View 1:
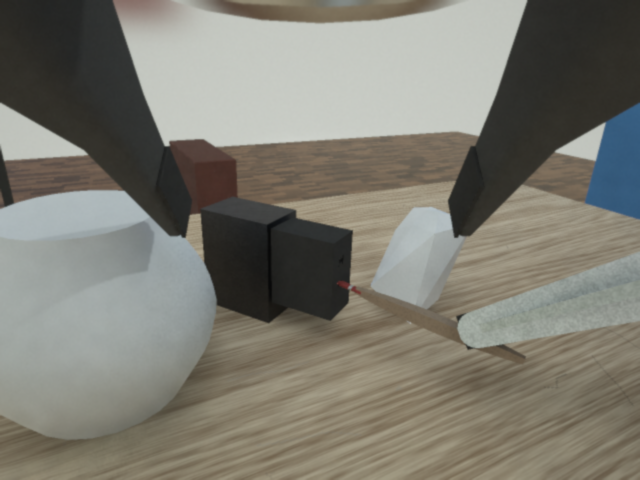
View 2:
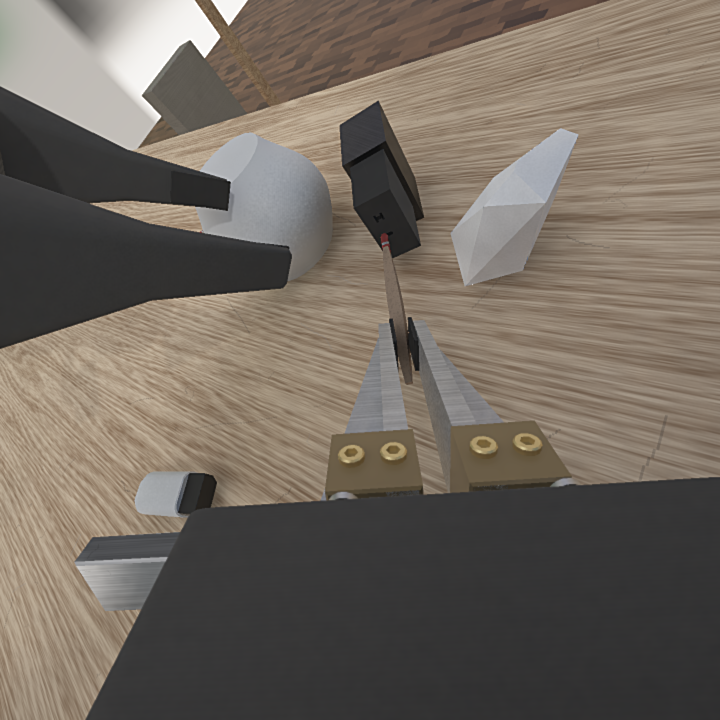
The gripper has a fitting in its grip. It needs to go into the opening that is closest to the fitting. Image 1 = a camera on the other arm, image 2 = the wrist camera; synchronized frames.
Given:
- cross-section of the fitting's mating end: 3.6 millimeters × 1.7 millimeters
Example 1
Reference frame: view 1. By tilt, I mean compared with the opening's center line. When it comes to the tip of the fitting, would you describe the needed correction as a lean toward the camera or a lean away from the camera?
Away
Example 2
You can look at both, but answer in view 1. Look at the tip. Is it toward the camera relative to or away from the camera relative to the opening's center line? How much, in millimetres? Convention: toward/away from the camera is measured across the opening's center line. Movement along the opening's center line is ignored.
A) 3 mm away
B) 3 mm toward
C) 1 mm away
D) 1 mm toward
B
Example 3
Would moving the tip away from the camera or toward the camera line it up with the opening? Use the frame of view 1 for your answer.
away
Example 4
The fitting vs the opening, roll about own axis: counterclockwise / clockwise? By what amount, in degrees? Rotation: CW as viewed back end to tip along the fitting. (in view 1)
Hard to tell from this view: somewhere between 30° clockwise and 2° counterclockwise. A closer look or another angle would help.
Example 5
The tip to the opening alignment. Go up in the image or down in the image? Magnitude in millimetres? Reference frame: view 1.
0 mm
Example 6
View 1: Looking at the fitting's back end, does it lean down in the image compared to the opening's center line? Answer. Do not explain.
yes
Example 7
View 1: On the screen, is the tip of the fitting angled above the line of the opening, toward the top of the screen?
Yes
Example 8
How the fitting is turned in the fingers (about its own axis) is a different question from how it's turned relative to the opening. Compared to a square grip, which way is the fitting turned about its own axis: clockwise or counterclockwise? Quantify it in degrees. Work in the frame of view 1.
Can't tell exactly from this view: probably between 10° counterclockwise and 42° counterclockwise. A closer look or another angle would help.
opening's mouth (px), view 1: [339, 283]
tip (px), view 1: [338, 282]
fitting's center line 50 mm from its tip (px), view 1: [450, 329]
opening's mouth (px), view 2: [389, 233]
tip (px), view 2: [383, 234]
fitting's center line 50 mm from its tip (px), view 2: [398, 323]
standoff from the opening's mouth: 0 mm
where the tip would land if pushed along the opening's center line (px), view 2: [383, 233]
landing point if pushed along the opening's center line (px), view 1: [337, 282]
